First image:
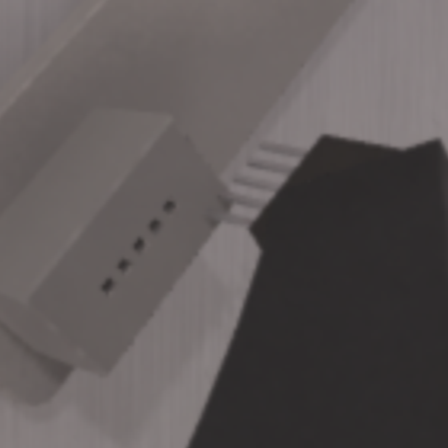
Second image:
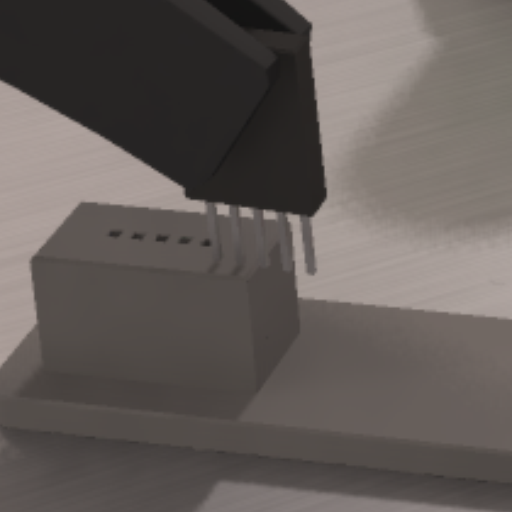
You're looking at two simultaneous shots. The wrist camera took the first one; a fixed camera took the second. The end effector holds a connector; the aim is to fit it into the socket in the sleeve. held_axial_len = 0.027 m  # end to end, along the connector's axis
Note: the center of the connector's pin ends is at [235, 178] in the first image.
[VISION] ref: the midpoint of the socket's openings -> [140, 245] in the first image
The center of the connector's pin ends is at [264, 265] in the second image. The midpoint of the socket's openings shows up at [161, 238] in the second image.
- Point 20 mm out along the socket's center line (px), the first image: [282, 280]
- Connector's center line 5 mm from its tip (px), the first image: [270, 186]
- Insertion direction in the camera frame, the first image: [-0.76, -0.12, 0.64]
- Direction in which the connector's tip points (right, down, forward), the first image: [-0.81, -0.18, 0.56]
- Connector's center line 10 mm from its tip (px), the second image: [254, 181]
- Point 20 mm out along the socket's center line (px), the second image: [142, 58]
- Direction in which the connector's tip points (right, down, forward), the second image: [0.04, 0.83, 0.56]
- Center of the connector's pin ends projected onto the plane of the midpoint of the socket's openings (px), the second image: [264, 268]
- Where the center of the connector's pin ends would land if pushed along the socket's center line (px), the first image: [233, 177]

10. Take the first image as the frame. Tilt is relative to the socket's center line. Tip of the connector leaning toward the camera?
Yes

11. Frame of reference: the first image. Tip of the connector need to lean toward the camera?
No

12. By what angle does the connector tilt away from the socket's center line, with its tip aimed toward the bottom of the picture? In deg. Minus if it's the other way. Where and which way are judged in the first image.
-3

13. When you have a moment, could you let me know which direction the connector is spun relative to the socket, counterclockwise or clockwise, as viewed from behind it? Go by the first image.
Clockwise

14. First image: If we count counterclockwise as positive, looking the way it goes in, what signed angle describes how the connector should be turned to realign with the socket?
4°

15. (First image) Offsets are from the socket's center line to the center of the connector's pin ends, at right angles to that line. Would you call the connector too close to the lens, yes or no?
No

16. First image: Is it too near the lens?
No

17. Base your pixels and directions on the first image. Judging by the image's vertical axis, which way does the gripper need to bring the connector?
Down
